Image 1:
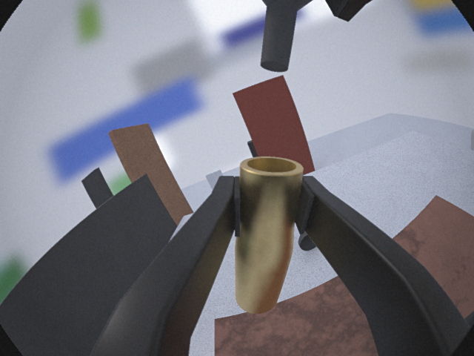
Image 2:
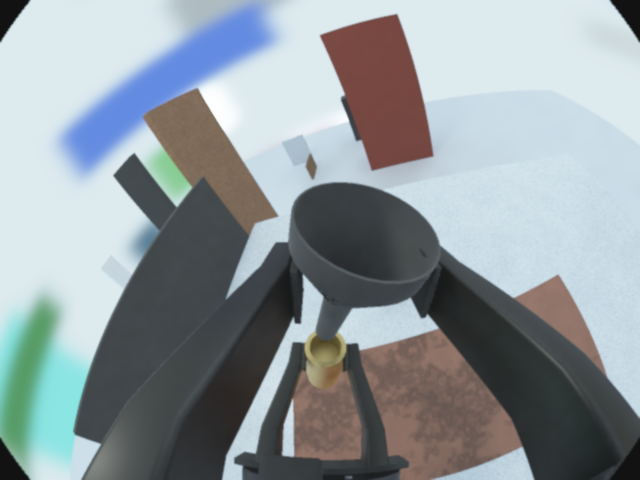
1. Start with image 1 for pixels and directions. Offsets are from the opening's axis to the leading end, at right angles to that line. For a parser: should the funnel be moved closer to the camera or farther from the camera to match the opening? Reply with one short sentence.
It should be moved farther from the camera.
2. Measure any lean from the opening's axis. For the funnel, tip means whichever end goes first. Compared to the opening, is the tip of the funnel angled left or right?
Left.
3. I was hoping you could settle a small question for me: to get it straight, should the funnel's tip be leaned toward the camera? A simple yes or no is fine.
No
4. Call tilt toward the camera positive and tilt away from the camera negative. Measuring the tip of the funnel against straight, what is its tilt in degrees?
+7°
